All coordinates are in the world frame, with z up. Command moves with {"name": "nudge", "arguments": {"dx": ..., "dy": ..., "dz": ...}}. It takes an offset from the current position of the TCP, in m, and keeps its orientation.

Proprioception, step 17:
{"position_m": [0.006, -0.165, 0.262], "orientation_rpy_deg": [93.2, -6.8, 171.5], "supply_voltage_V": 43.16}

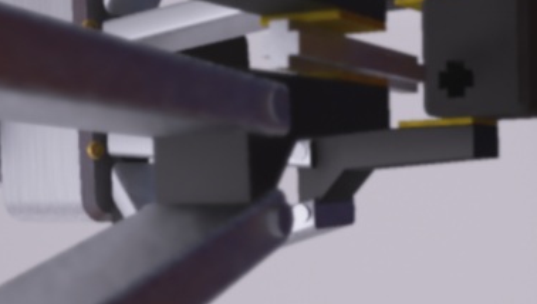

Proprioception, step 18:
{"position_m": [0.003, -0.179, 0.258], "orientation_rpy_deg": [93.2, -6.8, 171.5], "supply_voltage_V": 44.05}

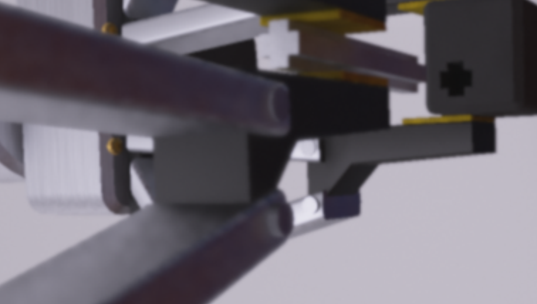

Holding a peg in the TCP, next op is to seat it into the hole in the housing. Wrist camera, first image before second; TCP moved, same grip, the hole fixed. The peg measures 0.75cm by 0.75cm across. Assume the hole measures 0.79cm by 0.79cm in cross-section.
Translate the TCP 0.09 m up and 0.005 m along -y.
{"name": "nudge", "arguments": {"dx": 0.000, "dy": -0.005, "dz": 0.090}}
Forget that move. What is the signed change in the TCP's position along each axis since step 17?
[-0.003, -0.014, -0.004]
